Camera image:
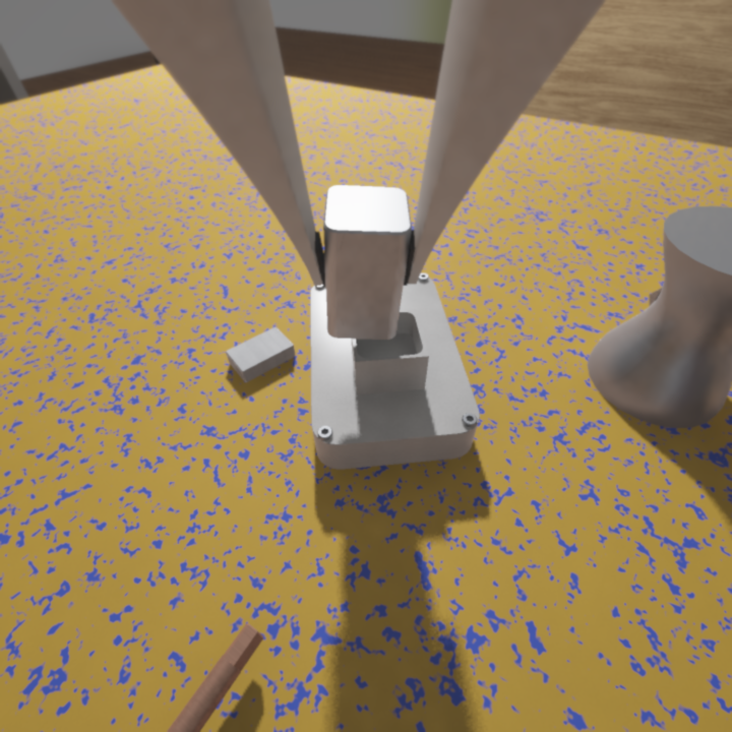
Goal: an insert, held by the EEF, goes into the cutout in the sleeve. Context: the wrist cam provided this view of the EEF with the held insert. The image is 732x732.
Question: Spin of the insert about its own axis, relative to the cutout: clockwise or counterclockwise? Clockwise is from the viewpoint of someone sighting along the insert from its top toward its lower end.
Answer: Clockwise

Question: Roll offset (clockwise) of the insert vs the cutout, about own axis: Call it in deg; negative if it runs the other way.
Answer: +5

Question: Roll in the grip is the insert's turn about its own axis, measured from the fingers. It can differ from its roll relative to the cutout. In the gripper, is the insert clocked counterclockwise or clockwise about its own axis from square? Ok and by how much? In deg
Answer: 0°

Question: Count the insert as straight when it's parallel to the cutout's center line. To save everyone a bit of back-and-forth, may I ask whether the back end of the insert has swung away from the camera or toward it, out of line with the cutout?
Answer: Toward

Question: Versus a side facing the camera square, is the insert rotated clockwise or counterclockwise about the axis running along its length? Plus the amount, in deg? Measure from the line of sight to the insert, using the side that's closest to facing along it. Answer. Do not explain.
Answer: Counterclockwise, 2°

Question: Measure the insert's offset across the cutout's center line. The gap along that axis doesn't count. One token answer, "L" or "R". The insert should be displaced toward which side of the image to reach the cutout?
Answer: R

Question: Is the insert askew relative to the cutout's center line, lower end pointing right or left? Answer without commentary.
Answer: Left

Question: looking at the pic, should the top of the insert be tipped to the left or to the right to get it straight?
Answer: left
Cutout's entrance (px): (387, 333)
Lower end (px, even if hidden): (361, 315)
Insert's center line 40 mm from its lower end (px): (366, 225)
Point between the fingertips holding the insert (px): (365, 277)
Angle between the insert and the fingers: 27°
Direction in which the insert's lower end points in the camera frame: [-0.05, 0.63, 0.77]
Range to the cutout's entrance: 17.5 cm
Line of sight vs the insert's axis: 46°
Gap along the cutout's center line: 11.2 mm
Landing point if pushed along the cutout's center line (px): (362, 336)
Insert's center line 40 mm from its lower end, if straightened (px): (358, 220)
